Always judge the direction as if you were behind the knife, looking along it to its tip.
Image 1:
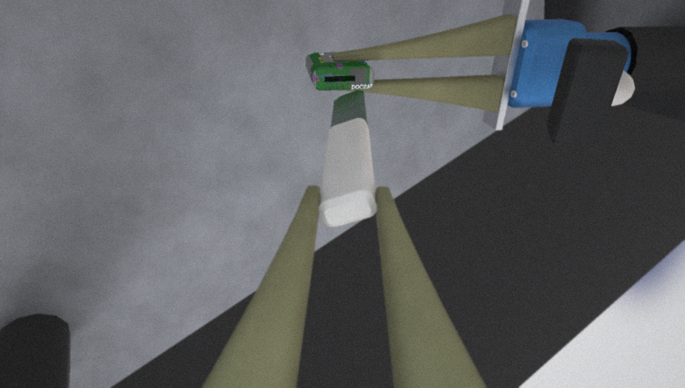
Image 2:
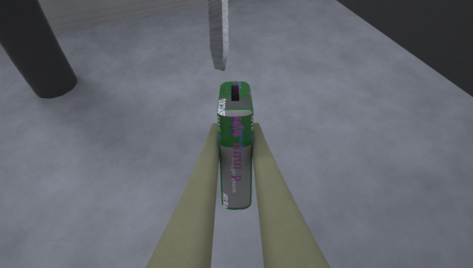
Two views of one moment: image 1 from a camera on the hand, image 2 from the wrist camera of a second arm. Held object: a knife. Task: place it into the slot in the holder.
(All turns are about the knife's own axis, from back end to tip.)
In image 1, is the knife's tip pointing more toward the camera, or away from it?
Away
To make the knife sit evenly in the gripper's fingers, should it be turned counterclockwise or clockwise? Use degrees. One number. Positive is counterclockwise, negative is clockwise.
-20
